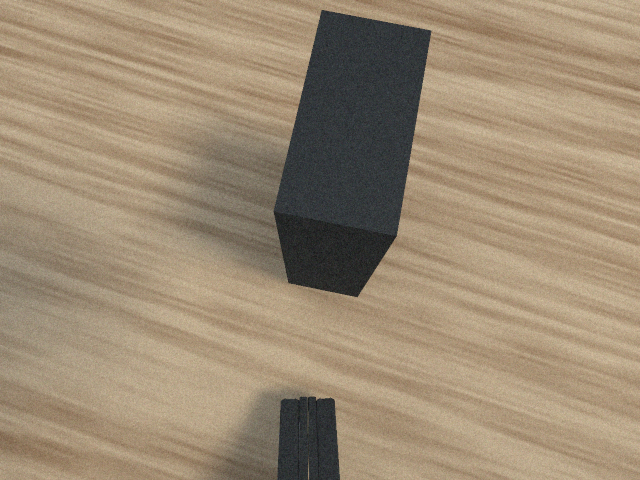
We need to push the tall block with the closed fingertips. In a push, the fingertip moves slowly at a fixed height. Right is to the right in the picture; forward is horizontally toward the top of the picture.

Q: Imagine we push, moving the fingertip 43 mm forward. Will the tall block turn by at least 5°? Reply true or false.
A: true
